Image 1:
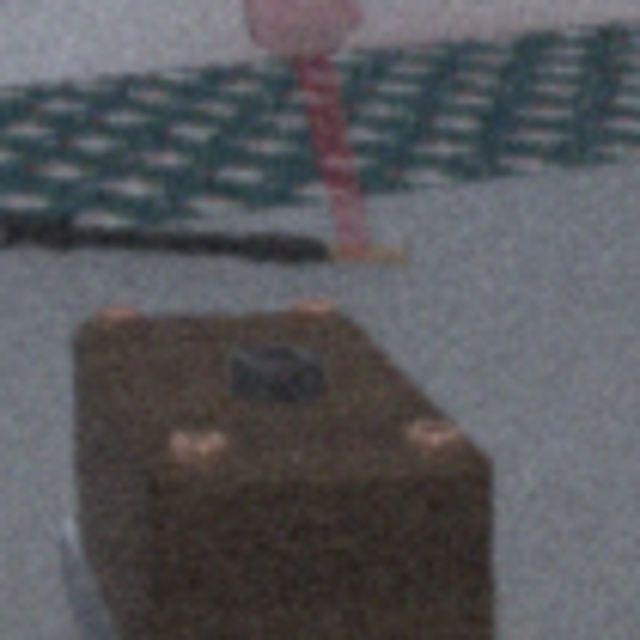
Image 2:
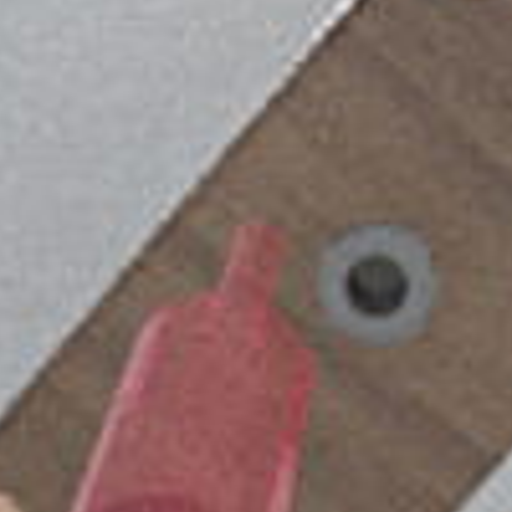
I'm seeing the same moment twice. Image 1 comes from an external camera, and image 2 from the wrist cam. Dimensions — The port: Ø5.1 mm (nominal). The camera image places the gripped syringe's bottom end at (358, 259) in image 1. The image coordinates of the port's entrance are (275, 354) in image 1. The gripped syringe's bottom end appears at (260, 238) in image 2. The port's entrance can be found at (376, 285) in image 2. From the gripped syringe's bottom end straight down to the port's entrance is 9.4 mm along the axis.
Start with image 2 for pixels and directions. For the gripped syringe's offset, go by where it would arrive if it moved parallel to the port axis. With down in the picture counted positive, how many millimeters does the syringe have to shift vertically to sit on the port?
4.4 mm
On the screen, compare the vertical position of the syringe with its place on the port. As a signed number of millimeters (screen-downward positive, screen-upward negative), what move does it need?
+4.4 mm
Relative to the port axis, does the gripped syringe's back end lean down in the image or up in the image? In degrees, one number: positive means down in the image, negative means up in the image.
+17
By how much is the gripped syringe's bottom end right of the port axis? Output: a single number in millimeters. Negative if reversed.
-8.7
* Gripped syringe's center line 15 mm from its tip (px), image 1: (326, 120)
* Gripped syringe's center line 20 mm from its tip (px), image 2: (230, 344)
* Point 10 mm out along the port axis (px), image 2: (374, 298)
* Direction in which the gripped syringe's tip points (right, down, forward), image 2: [0.17, -0.35, 0.92]
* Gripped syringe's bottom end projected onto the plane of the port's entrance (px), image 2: (268, 230)
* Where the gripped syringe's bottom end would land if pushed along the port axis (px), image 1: (360, 347)
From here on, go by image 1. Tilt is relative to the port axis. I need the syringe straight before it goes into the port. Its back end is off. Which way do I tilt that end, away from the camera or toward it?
Toward the camera.
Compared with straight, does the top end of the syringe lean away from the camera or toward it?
away
